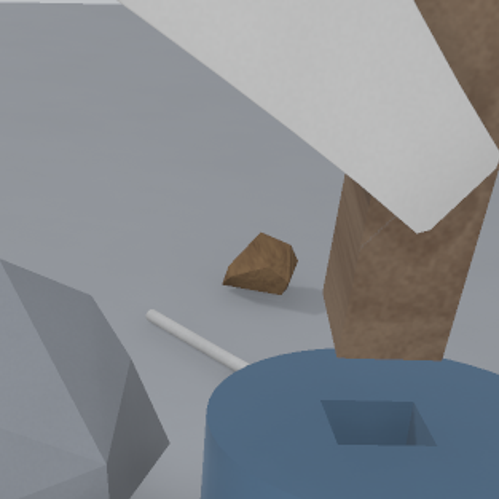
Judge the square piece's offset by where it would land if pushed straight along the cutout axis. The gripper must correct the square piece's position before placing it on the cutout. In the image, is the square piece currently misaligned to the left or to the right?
To the left
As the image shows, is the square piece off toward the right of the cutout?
No
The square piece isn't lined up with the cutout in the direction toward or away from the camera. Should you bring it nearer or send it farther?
Farther
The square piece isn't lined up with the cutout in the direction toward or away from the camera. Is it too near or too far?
Too near
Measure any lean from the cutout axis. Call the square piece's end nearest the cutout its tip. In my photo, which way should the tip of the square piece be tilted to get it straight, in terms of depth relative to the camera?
Toward the camera
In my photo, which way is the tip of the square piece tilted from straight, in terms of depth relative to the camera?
Away from the camera
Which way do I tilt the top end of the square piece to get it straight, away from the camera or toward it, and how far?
Away from the camera, 15.0 degrees
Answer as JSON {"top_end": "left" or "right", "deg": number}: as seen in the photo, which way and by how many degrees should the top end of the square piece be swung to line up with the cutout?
{"top_end": "left", "deg": 4.2}
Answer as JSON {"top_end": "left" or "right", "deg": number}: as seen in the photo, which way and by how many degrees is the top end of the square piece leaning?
{"top_end": "right", "deg": 4.2}
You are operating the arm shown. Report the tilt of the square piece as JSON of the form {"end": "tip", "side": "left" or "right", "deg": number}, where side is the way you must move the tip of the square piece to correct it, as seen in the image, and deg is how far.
{"end": "tip", "side": "right", "deg": 4.2}
